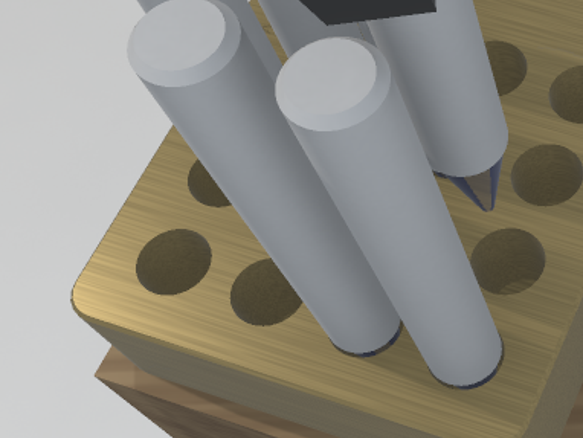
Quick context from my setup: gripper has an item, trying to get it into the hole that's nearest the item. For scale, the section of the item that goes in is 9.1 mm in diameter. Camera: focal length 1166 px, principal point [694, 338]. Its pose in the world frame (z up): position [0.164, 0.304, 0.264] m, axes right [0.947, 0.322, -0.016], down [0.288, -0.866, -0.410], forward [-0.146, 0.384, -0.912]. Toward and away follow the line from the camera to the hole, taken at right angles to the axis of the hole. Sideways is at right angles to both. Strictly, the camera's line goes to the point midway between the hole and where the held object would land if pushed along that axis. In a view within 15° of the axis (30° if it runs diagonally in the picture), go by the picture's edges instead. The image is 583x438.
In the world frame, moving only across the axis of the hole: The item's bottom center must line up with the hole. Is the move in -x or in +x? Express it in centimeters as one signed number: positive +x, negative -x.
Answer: 0.02
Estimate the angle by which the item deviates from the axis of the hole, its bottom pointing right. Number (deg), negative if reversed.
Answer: 0
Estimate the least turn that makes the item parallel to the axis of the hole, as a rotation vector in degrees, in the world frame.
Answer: [-3, -2, 0]
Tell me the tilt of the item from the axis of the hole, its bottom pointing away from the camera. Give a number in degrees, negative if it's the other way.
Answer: 4
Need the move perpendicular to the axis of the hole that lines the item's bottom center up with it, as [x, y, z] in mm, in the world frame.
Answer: [0.2, 0.0, 0.0]
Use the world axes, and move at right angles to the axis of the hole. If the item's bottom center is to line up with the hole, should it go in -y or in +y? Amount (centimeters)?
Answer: 0.00 cm
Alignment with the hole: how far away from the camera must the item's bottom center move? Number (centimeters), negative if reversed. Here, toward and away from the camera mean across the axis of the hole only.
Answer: -0.02
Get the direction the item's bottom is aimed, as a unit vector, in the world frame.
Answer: [-0.04, 0.05, -1.00]
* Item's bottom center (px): [487, 205]
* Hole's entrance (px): [507, 261]
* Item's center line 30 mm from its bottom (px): [441, 73]
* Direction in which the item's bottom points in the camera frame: [-0.01, 0.35, 0.94]
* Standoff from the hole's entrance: 1.49 cm
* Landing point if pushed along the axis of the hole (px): [506, 260]
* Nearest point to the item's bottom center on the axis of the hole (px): [488, 206]
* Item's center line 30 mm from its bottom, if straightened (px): [436, 57]
